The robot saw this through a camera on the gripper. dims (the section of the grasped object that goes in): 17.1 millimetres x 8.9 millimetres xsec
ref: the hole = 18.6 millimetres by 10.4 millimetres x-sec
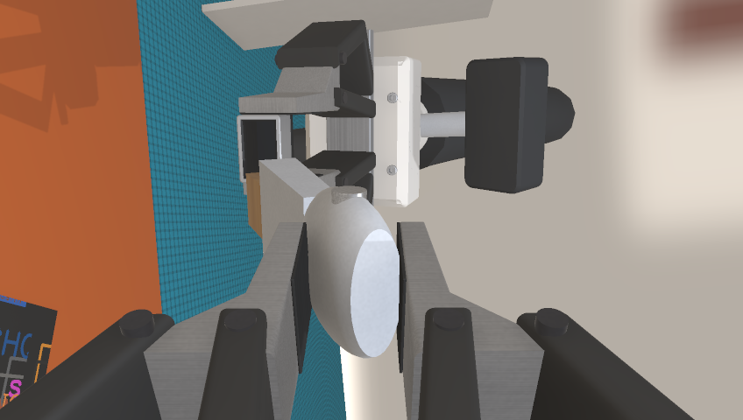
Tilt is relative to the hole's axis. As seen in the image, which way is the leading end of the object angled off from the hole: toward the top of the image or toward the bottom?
top

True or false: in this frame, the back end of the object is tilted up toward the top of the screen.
False

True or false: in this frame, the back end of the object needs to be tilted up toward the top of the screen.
True

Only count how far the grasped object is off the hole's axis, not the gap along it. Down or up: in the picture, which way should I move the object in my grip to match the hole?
up

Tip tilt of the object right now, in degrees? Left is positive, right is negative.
+26°

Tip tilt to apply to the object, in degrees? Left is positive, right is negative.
-26°

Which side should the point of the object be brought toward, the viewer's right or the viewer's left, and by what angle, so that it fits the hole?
The viewer's right, 26°
